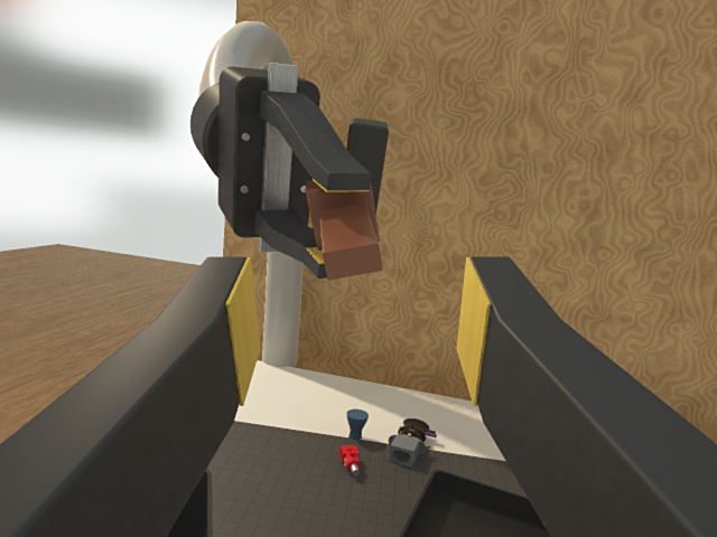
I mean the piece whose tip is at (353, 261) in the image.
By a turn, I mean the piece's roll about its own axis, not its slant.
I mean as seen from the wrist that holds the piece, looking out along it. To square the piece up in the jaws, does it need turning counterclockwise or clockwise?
counterclockwise
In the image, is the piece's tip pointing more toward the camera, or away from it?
toward
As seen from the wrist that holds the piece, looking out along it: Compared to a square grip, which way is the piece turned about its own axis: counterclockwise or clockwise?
clockwise
